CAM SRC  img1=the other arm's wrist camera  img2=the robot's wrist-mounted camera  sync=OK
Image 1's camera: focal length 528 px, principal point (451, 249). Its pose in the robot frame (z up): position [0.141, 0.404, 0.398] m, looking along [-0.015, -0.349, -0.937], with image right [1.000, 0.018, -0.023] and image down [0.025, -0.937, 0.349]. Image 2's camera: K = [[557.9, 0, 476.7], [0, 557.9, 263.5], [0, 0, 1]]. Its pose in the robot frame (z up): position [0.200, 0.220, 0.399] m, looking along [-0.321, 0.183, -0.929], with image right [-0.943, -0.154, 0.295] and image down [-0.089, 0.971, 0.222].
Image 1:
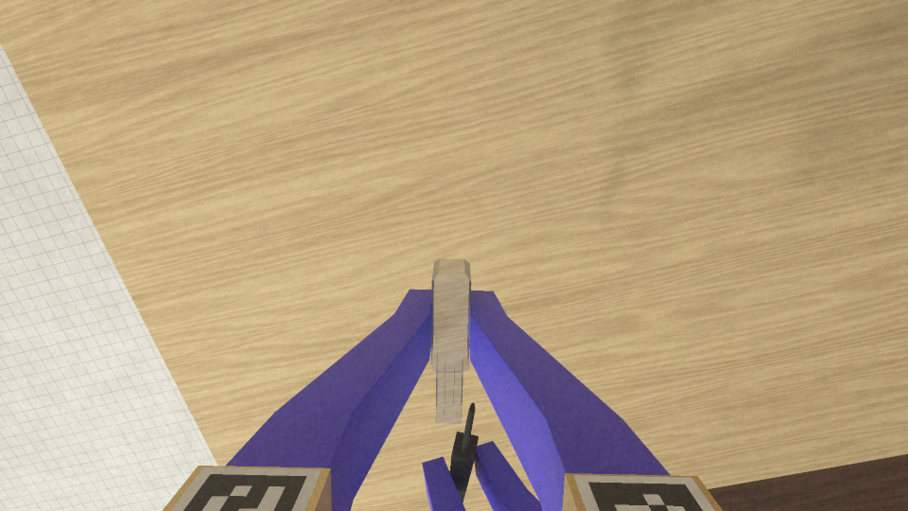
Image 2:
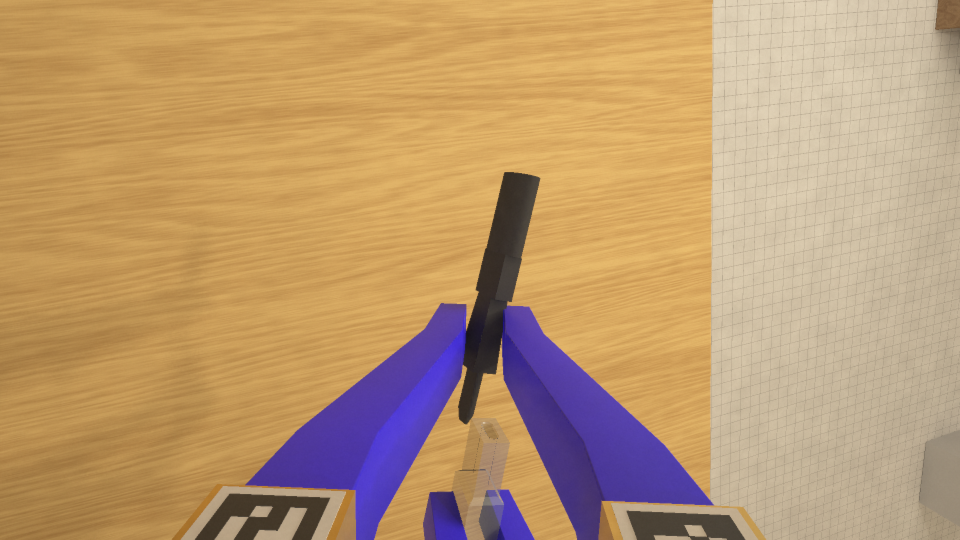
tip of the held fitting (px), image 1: (472, 407)
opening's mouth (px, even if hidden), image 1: (448, 410)
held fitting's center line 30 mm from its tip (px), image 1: (460, 473)
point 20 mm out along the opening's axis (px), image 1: (447, 462)
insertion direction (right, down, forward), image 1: [0.02, -0.95, -0.30]
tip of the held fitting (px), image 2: (463, 421)
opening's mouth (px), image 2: (490, 430)
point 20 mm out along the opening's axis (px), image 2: (502, 368)
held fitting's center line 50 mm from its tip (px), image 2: (502, 257)
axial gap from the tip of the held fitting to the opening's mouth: 1 mm
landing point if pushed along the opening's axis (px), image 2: (462, 423)
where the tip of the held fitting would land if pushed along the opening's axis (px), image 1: (472, 405)
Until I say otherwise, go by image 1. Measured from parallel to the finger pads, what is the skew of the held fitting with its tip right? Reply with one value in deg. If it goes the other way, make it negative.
11
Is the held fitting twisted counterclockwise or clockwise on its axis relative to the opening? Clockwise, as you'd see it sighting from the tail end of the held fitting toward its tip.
counterclockwise
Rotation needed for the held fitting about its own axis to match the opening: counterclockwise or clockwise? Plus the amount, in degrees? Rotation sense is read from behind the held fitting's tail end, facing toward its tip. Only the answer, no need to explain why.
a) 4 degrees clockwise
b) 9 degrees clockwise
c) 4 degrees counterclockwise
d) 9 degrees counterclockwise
b
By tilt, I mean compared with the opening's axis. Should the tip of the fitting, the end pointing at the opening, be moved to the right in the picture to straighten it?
No
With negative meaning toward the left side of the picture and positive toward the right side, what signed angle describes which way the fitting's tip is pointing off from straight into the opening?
+6°
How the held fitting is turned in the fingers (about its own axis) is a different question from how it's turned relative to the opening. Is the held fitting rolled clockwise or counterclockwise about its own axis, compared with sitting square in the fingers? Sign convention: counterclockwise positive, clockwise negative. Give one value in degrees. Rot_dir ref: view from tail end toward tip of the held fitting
28
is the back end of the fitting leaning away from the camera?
yes
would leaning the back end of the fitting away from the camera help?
no
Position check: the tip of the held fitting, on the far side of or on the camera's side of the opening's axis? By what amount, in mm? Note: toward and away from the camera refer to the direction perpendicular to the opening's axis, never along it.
far side, 4 mm
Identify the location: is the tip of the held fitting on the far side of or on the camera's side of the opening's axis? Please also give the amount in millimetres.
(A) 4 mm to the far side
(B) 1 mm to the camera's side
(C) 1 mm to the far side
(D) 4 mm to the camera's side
A
